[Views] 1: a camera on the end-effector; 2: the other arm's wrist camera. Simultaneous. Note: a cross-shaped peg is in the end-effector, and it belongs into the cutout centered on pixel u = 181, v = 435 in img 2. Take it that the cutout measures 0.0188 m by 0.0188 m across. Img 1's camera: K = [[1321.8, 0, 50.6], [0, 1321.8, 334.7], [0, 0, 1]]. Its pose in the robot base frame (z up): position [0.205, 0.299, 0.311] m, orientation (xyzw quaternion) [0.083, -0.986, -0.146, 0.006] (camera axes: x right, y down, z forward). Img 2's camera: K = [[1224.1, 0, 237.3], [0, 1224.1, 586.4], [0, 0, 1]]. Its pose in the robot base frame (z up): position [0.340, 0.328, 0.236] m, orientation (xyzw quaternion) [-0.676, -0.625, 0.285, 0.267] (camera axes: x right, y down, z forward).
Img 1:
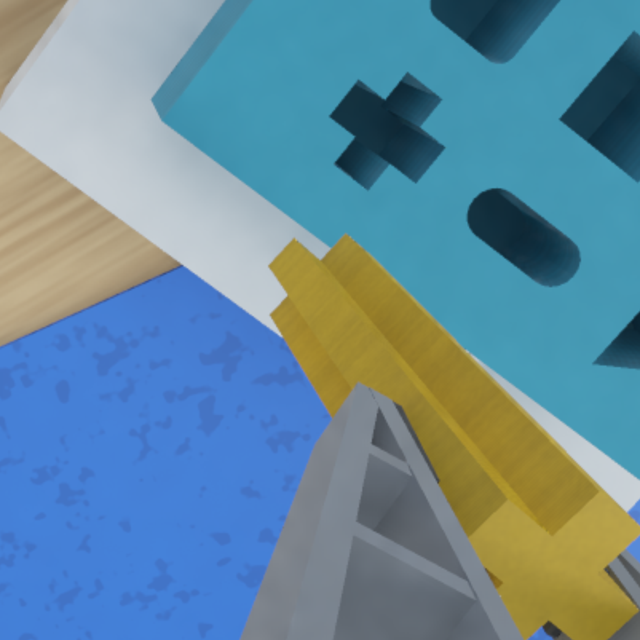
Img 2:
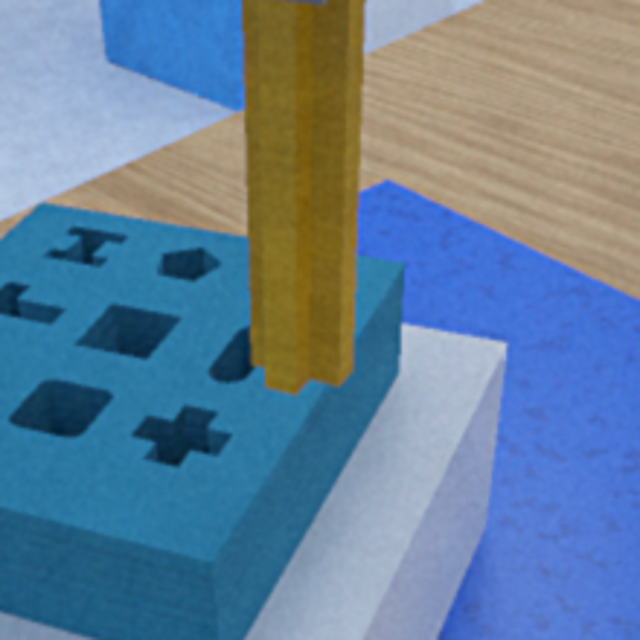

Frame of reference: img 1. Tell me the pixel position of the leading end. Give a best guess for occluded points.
(320, 286)
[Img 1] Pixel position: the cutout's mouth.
(387, 132)
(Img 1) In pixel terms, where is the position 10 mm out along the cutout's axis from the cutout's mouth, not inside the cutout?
(402, 141)
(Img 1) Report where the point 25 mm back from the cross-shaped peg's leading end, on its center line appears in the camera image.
(360, 337)
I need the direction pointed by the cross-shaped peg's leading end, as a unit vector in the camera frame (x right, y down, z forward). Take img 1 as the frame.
[-0.03, -0.32, 0.95]
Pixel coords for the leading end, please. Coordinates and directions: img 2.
(301, 367)
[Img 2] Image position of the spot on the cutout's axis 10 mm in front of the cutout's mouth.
(177, 392)
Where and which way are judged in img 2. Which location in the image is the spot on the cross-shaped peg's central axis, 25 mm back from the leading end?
(302, 236)
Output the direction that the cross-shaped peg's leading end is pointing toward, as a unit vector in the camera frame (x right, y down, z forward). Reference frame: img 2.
[0.03, 0.75, 0.66]
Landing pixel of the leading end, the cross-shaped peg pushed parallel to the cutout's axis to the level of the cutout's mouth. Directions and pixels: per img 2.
(303, 457)
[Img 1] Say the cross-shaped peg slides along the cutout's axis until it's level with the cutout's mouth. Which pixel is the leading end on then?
(299, 255)
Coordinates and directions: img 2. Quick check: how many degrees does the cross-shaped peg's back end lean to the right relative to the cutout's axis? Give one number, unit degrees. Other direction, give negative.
1
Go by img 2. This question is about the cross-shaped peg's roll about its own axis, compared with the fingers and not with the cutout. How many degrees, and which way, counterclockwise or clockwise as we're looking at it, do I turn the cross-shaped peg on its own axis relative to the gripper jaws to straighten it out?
11 degrees counterclockwise
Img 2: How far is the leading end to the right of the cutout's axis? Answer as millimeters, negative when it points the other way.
23.1
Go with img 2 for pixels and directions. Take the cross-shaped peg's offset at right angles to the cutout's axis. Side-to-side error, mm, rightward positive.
23.1 mm
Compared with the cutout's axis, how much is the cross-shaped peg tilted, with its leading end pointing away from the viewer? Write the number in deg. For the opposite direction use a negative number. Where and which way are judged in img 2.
-2
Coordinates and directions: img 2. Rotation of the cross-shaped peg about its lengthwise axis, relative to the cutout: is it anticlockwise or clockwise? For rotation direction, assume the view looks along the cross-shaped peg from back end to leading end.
clockwise
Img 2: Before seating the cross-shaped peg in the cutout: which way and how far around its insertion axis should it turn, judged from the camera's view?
counterclockwise 4°
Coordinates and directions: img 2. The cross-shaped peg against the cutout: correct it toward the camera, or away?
away
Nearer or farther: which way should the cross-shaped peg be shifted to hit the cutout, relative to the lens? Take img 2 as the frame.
Farther
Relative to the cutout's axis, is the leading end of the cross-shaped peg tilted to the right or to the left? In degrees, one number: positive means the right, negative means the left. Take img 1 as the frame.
-2
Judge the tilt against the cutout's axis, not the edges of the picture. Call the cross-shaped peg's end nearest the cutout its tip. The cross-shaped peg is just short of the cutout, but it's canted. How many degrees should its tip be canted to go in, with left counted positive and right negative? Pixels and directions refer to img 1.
-2°
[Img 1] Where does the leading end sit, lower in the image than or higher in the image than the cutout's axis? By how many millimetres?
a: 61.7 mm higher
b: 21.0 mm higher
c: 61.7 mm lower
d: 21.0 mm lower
d
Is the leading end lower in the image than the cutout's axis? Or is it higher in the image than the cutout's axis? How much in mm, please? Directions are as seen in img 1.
lower, 21.0 mm
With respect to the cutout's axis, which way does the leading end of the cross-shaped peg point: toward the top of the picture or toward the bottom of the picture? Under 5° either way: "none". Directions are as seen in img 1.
none
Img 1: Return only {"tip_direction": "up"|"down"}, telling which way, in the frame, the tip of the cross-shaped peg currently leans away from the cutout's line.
{"tip_direction": "up"}
